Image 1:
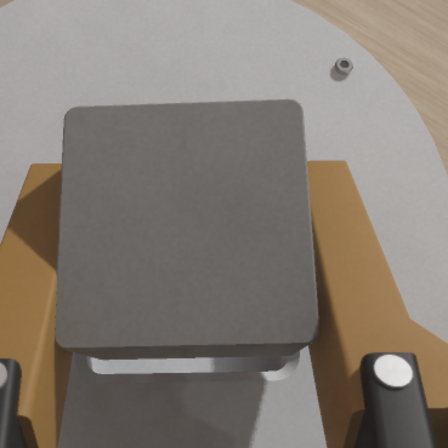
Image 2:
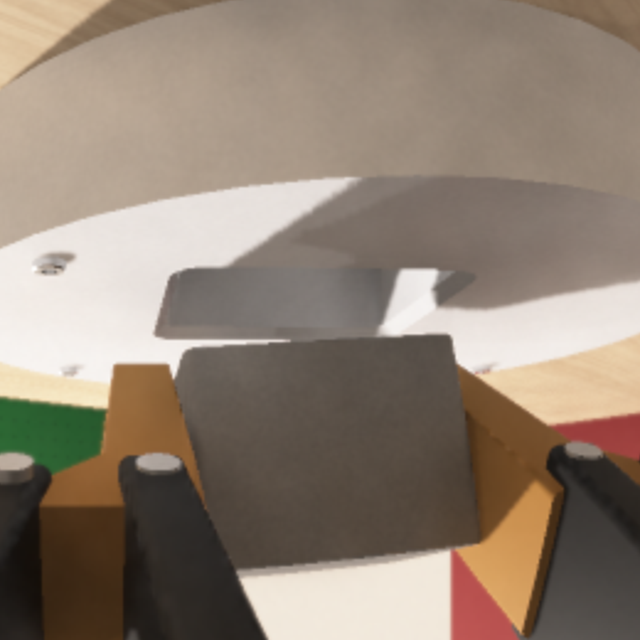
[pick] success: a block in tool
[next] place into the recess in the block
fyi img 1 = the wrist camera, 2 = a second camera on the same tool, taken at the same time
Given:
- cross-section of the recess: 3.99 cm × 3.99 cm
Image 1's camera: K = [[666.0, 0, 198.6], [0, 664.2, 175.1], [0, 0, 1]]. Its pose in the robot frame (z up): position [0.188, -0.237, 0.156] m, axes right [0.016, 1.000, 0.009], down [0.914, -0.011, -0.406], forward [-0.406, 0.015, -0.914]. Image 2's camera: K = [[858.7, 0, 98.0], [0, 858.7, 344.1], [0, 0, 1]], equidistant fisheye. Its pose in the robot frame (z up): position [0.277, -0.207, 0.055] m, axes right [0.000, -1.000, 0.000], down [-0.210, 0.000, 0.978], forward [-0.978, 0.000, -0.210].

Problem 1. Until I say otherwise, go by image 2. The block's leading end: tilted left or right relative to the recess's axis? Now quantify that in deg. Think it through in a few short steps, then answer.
Leading end at (295, 377)
20 mm back along its center line: (309, 508)
If it were straight, that would be at (299, 509)
The difference has a component of 10.3 px right
At about 6.7 px/mm, that's 10.3 / 6.7 = 1.5 mm
Its rear end leans asin(1.5 / 20) = 4° that way, so its leading end points left
Answer: left, 4°

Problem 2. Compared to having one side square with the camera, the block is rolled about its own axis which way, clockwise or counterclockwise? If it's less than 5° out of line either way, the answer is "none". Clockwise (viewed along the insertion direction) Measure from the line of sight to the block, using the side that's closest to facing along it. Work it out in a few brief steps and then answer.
Across its leading end, its midline runs from (171, 385) to (410, 370)
Square to the camera, that would run from (172, 392) to (417, 362)
So it's rolled about 14° clockwise
Answer: clockwise

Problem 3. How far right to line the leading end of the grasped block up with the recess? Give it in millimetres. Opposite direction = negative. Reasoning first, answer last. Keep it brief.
Leading end at (295, 377), recess at (300, 309)
Gap along the axis ≈ 10.6 mm
Pushed straight in, it lands at (292, 309)
Its miss has a component of 8.8 px left
Scale that way ≈ 6.41 px/mm
Offset = 8.8 / 6.41 = 1.4 mm
Answer: 1.4
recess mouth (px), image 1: (187, 271)
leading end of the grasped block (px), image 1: (193, 255)
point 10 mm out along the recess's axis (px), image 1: (186, 257)
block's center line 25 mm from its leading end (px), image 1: (185, 223)
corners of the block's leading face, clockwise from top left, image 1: (97, 164), (287, 158), (300, 355), (91, 360)
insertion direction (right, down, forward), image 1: [-0.01, 0.41, 0.91]
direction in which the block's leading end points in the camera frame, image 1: [0.04, 0.31, 0.95]
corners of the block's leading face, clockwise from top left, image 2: (183, 346), (456, 331), (375, 400), (162, 414)
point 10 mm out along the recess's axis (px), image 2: (304, 373)
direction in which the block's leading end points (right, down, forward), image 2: [-0.05, -0.95, 0.30]
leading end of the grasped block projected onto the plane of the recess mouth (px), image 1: (193, 270)
